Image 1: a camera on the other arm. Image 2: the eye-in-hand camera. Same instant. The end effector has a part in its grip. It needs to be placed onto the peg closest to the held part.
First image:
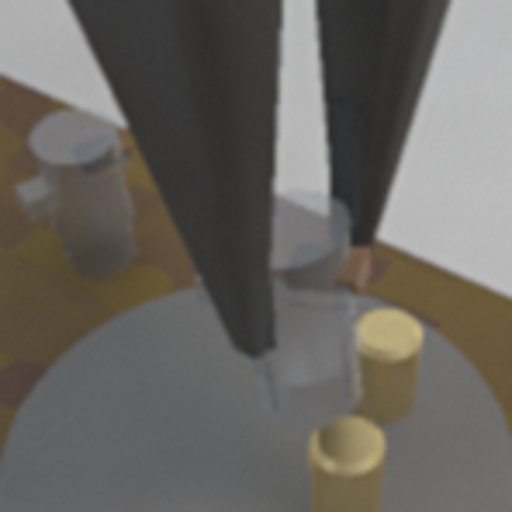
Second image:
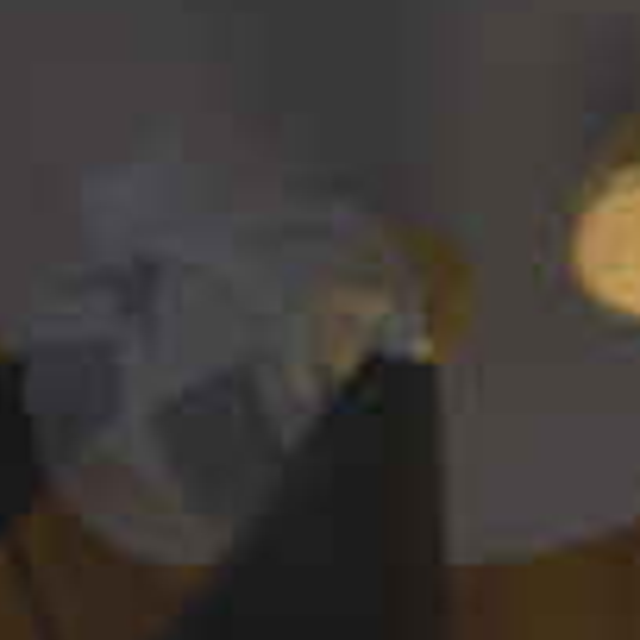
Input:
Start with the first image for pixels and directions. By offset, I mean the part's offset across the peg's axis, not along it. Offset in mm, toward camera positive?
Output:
-6.2 mm
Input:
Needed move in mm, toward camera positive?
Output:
6.2 mm
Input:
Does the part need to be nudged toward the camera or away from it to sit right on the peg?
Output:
Toward it
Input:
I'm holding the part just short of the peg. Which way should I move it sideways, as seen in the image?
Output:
Right.
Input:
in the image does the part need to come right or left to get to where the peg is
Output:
right
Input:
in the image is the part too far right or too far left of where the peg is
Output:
too far left
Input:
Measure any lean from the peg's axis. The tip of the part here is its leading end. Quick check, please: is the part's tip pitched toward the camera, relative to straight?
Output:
Yes
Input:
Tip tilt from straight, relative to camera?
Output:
6.3° toward the camera.
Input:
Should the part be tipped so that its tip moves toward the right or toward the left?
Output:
Its tip should move toward the left.
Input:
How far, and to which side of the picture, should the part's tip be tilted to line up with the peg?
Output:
6.4° to the left
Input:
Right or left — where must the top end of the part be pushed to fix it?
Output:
It must be pushed to the right.
